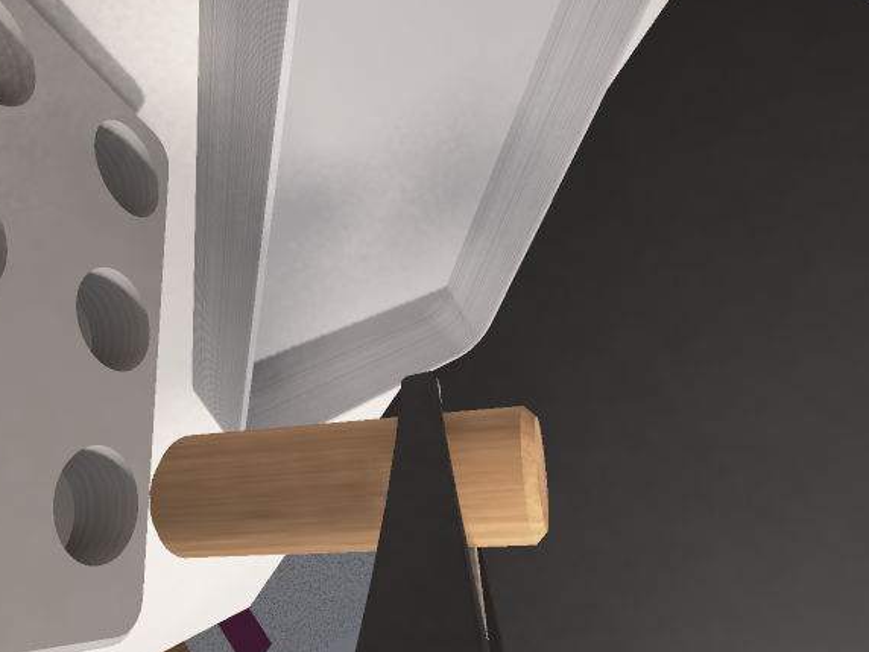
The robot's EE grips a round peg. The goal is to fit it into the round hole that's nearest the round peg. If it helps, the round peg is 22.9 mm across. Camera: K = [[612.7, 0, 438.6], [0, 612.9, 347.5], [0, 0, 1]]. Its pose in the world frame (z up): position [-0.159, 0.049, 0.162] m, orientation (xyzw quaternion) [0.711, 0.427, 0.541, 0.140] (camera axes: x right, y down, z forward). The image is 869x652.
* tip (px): (182, 495)

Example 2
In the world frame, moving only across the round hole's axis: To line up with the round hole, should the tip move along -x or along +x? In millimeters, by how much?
1 mm +x
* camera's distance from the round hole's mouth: 14.4 cm
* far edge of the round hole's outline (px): (138, 498)

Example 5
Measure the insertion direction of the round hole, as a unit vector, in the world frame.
[0.16, -0.80, -0.58]
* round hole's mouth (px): (99, 504)

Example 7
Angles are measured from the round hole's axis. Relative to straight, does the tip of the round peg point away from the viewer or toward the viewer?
away
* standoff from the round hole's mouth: 19 mm
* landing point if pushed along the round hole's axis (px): (93, 508)

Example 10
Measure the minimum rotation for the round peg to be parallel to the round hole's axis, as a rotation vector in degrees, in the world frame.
[-5, 0, -2]
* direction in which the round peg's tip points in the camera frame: [-0.97, 0.11, 0.22]
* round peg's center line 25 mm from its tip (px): (302, 488)

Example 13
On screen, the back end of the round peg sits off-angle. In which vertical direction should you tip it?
Up

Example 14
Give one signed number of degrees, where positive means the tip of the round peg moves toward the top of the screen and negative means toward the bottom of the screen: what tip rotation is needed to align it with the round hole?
-4

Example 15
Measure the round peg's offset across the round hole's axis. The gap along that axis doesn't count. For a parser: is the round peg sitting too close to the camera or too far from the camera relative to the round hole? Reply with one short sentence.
It is too close to the camera.

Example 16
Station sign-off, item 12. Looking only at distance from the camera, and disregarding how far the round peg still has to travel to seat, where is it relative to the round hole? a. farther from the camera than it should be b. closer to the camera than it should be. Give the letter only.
b
